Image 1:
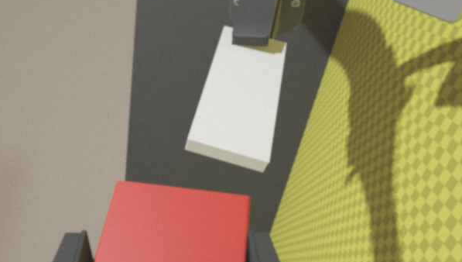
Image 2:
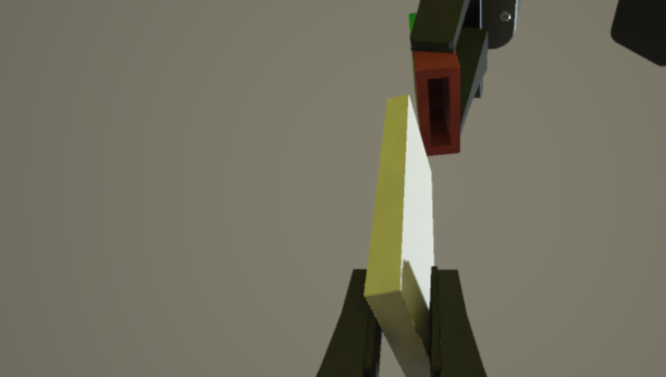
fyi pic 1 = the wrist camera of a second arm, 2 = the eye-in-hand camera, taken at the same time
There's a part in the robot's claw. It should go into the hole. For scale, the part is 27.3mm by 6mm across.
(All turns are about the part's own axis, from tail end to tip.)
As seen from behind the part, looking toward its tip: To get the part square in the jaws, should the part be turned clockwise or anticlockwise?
clockwise

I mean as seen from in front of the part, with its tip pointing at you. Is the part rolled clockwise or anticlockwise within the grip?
clockwise

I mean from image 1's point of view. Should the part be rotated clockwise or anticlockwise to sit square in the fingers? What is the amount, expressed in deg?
anticlockwise, 14°

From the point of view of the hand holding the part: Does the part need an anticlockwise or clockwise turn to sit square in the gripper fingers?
clockwise
